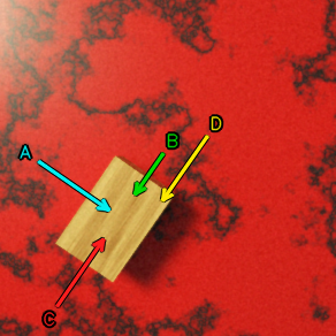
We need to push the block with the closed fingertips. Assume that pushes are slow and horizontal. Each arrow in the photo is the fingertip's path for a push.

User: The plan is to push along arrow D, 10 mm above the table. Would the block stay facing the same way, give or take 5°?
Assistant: No.

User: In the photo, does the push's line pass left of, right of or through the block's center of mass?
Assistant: Right of it

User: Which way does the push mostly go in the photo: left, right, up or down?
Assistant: down

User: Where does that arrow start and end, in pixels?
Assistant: From (207, 136) to (162, 199)
